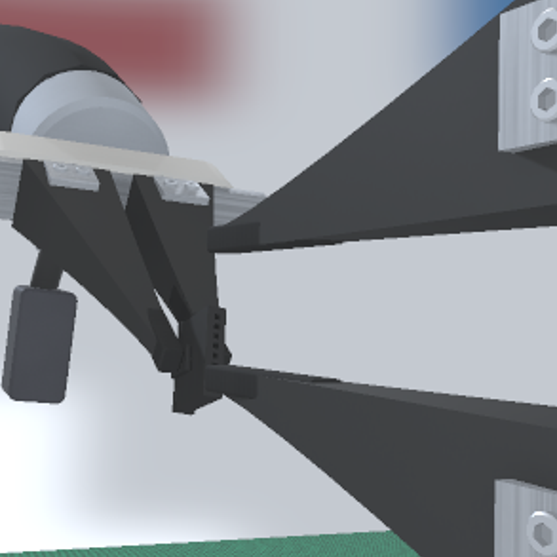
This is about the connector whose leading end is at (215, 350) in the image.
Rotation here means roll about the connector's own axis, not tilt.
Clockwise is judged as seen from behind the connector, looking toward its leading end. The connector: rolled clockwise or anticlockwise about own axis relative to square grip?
Anticlockwise

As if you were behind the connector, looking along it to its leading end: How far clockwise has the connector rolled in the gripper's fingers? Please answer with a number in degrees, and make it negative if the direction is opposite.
-5

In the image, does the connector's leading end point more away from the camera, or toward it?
Toward
